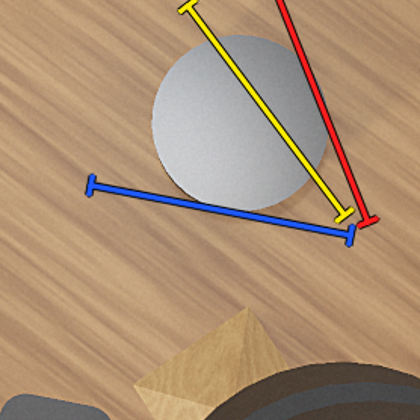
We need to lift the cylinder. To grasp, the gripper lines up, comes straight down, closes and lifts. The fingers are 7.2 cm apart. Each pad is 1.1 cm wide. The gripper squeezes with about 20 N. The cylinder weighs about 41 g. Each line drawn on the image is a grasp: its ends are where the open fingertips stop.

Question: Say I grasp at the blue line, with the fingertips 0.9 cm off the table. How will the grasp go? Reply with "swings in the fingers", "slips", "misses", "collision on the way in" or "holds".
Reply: slips
